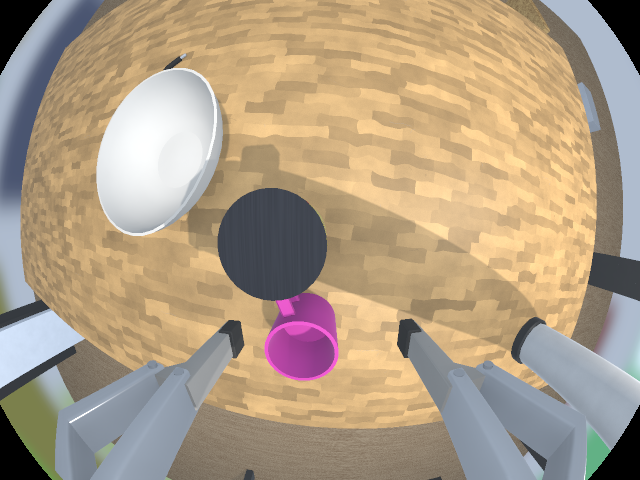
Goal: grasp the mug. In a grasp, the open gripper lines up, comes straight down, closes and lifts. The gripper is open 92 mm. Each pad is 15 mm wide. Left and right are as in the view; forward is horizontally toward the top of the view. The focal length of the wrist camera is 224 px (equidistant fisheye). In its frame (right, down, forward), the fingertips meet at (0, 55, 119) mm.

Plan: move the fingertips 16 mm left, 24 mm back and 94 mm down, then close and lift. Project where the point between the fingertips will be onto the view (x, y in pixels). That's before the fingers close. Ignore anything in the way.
(306, 310)

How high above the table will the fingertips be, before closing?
41 mm

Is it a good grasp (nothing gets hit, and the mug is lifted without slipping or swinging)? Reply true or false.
true
